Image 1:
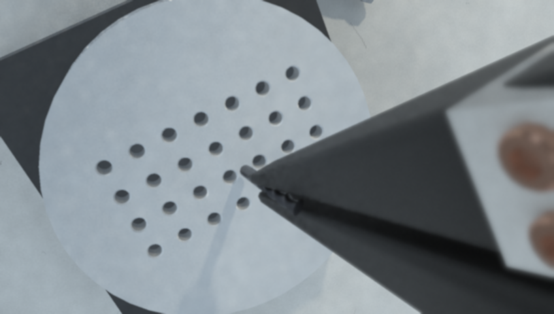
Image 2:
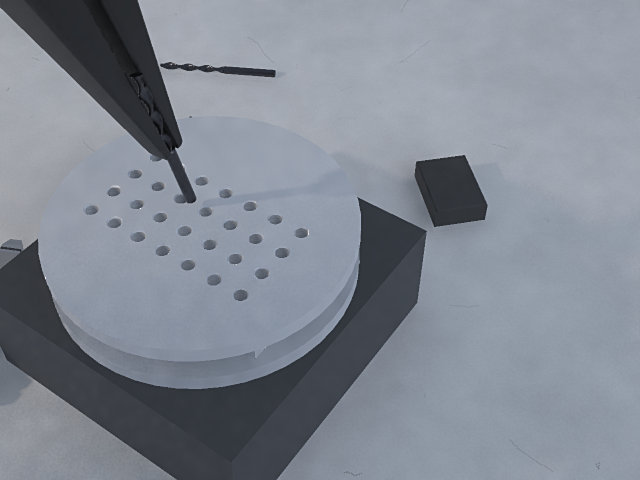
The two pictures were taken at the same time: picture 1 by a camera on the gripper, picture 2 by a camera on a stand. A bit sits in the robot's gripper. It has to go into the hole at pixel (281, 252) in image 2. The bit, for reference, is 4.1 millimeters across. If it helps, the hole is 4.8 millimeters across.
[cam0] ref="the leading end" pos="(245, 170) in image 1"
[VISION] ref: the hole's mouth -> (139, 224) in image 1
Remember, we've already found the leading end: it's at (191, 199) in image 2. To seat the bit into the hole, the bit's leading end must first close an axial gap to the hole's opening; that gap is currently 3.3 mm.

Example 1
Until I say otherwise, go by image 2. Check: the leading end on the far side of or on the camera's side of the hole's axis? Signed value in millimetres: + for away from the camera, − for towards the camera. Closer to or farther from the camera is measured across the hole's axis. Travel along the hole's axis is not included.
+26
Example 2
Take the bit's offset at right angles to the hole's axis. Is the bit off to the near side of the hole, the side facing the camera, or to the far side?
far
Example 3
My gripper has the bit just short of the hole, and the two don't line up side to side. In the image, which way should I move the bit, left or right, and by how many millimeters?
Right, 30 mm
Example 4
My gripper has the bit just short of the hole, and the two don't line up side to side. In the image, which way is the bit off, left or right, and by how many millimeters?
Left, 30 mm
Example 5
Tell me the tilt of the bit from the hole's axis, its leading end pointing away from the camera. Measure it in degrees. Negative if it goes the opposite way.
+7
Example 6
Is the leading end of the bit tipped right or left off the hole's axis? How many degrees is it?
9° right
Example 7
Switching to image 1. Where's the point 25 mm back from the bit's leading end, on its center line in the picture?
(261, 181)
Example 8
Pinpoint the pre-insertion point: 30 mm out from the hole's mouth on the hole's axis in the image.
(144, 268)
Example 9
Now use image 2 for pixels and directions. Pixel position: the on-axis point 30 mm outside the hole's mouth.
(278, 189)
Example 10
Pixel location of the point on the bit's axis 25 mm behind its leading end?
(171, 155)
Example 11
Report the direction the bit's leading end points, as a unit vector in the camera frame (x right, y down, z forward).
[0.14, 0.55, 0.82]
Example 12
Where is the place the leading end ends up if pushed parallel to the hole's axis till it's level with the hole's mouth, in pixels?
(192, 206)
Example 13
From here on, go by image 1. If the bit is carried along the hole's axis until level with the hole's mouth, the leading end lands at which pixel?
(243, 167)
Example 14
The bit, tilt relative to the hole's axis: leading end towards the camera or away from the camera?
Away
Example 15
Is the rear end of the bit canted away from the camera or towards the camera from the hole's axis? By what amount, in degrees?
12° towards
